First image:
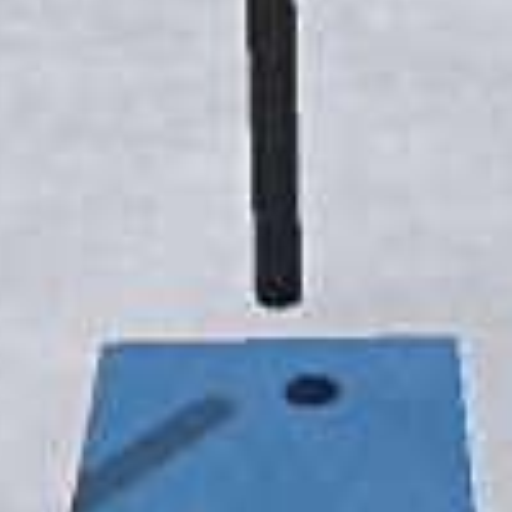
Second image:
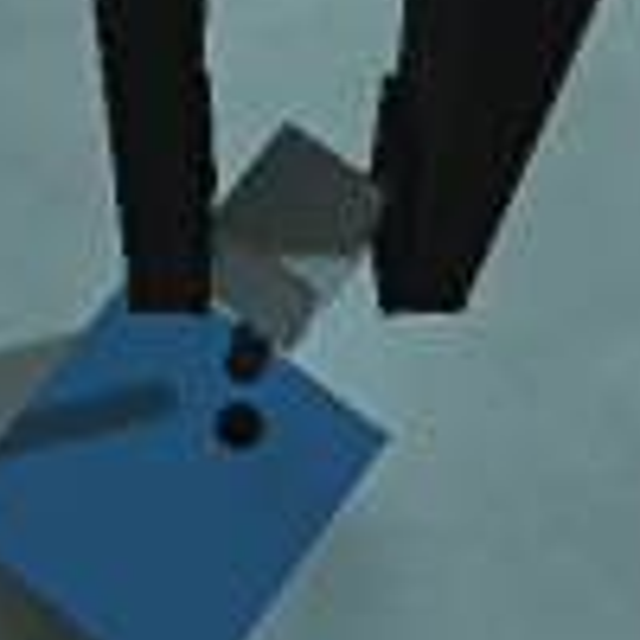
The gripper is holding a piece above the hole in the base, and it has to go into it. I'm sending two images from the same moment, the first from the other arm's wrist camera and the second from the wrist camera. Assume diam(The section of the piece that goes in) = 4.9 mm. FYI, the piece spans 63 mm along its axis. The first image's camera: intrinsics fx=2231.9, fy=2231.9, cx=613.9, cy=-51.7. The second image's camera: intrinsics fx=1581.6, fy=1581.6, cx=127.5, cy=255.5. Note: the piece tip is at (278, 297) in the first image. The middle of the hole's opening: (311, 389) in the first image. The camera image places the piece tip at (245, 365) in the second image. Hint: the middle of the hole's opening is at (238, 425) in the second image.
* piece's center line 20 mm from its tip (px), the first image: (273, 122)
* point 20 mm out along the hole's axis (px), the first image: (311, 215)
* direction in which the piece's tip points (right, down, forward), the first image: [-0.03, 0.93, 0.37]
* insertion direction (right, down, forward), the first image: [-0.05, 0.94, 0.35]
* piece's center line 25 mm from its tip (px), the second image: (262, 317)
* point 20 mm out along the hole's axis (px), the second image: (254, 396)
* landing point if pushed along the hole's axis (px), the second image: (239, 378)
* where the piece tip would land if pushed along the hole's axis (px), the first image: (279, 365)
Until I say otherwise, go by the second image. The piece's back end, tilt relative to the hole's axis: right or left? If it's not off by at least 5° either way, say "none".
none
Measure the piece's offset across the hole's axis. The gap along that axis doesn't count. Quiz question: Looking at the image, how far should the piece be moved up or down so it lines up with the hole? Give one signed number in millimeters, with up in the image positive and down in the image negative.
-5.9 mm
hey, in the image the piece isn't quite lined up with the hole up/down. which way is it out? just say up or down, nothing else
up
